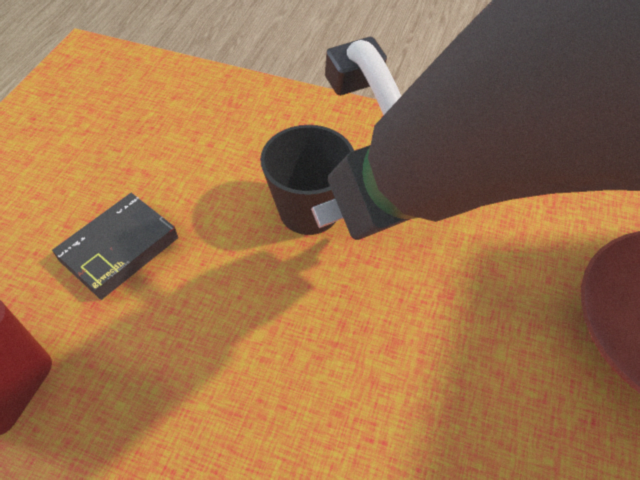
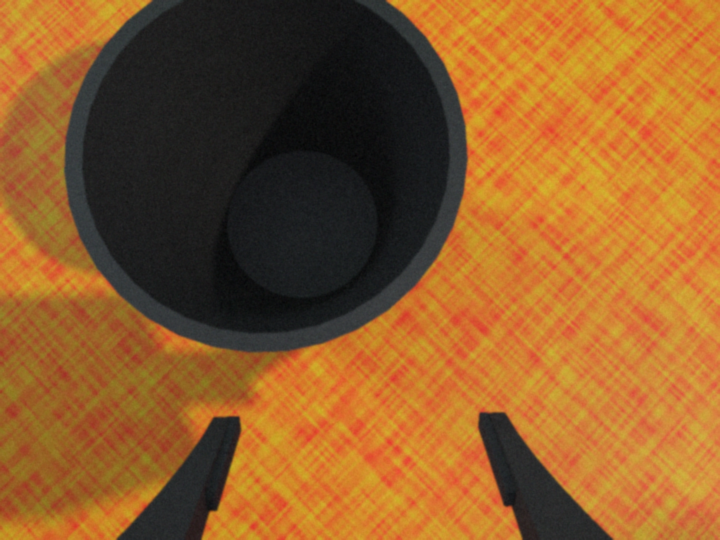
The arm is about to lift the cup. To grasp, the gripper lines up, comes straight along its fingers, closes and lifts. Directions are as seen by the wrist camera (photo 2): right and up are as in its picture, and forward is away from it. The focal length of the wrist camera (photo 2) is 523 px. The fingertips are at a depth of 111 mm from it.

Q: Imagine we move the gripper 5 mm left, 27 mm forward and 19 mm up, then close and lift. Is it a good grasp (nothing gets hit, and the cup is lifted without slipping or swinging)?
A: No.

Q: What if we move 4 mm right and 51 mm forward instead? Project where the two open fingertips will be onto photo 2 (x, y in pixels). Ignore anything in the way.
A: (292, 373) and (454, 371)

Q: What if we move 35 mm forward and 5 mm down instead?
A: (269, 404) and (449, 401)

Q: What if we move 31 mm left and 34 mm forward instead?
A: (156, 386) and (336, 383)
